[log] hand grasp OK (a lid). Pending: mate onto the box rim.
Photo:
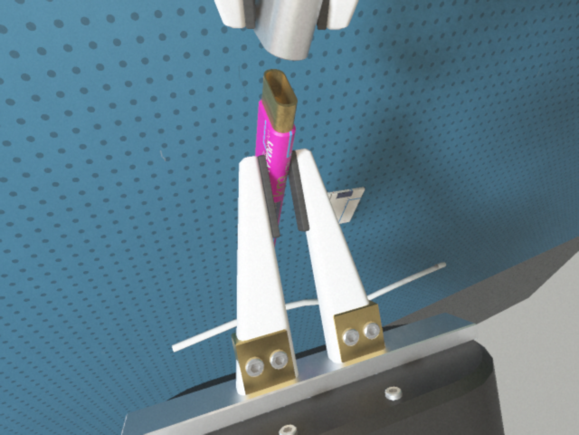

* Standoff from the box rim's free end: 12 mm
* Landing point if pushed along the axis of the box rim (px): (274, 80)
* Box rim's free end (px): (280, 87)
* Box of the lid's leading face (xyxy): [251, 22, 307, 61]
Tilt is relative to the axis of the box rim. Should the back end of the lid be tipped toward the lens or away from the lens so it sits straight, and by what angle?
Toward the lens, 10°
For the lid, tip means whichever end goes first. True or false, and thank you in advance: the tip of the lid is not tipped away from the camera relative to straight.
True
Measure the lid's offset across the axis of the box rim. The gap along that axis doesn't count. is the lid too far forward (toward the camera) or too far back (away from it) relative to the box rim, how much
too far back, 3 mm
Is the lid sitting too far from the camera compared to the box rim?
Yes
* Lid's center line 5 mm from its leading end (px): (282, 20)
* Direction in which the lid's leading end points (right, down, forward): [-0.24, 0.68, 0.69]
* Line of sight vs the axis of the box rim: 54°
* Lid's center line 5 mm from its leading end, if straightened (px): (280, 21)
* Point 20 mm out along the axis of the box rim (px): (288, 16)
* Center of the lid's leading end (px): (278, 40)
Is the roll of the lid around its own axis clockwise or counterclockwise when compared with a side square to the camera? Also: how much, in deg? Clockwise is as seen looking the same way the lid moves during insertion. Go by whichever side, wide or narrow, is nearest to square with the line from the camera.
Counterclockwise, 23°
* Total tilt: 11°
